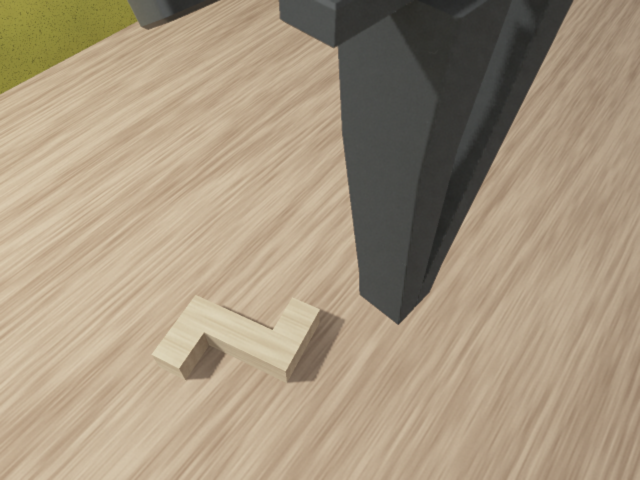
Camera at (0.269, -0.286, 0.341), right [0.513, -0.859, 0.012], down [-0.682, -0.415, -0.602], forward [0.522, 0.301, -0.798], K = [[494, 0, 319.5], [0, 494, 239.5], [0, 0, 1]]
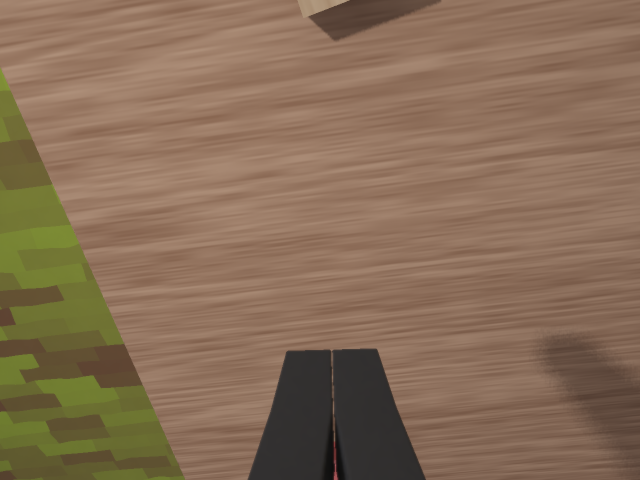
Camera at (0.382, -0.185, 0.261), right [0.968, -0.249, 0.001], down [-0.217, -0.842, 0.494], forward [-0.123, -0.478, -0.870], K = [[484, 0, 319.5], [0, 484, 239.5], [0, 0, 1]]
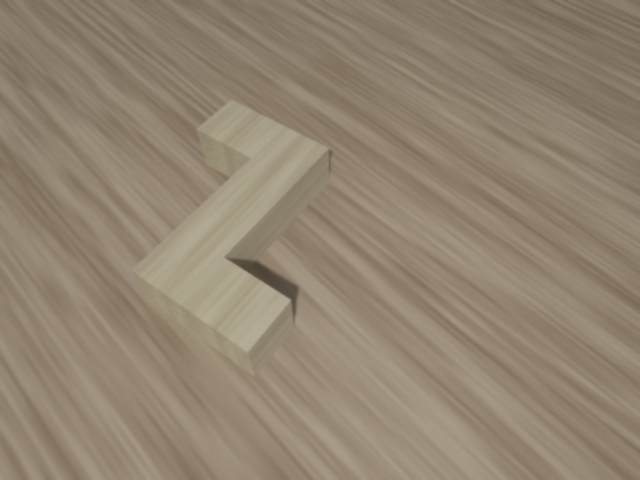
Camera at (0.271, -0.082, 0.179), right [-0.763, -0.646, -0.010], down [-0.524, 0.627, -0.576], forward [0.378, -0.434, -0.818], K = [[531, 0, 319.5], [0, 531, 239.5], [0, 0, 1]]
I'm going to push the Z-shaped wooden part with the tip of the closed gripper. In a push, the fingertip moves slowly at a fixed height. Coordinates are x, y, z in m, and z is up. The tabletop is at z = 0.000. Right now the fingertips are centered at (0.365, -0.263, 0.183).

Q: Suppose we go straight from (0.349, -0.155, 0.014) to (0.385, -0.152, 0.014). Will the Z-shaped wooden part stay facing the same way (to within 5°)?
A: No.
